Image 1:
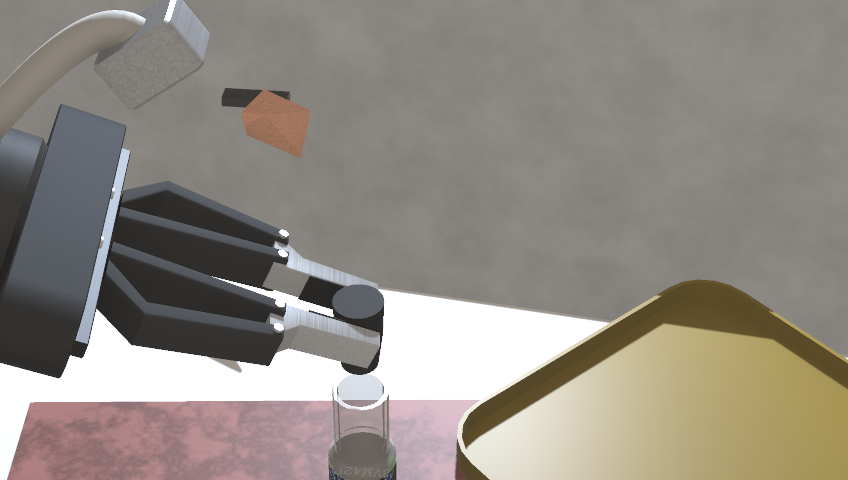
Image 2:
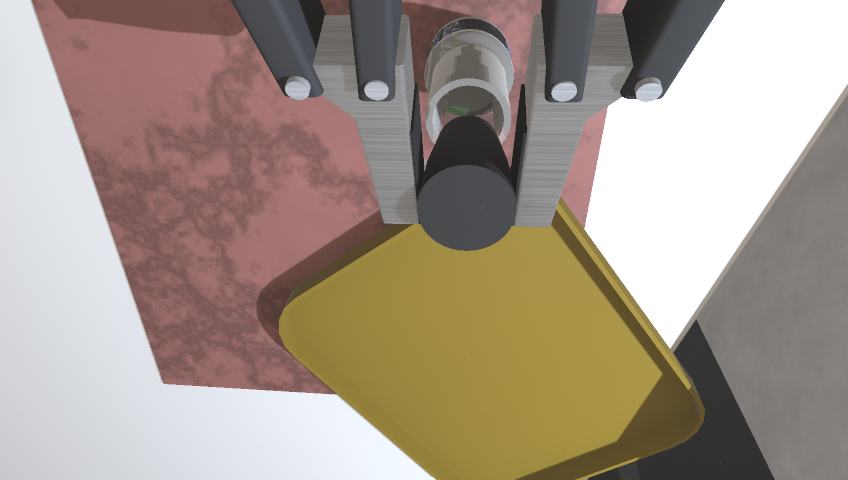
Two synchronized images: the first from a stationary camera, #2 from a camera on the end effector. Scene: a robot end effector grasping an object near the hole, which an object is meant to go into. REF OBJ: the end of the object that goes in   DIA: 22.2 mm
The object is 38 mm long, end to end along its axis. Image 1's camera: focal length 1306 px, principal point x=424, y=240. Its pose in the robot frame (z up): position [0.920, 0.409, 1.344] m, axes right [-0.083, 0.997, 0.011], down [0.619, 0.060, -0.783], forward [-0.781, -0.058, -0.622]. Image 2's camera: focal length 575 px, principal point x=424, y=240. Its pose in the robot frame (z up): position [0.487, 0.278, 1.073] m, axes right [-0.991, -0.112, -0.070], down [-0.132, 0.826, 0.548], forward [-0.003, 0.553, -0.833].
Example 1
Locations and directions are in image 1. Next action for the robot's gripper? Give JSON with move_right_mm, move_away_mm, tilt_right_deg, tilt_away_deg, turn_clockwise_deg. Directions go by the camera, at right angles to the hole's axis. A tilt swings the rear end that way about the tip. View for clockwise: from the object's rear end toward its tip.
{"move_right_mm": 0.0, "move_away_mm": -0.1, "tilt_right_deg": 0, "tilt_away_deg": 0, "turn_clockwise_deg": 0}
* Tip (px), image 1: x=359, y=361
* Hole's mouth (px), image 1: x=360, y=389
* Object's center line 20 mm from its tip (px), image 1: x=359, y=330
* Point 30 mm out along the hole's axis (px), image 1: x=359, y=343
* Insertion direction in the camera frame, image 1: [-0.01, 0.78, 0.62]
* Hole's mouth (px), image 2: x=468, y=120
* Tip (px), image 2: x=467, y=144
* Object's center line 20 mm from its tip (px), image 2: x=467, y=175
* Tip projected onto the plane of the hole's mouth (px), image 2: x=468, y=120
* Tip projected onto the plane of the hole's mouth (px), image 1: x=360, y=389
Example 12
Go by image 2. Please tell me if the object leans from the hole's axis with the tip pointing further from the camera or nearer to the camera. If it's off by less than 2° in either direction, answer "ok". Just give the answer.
ok
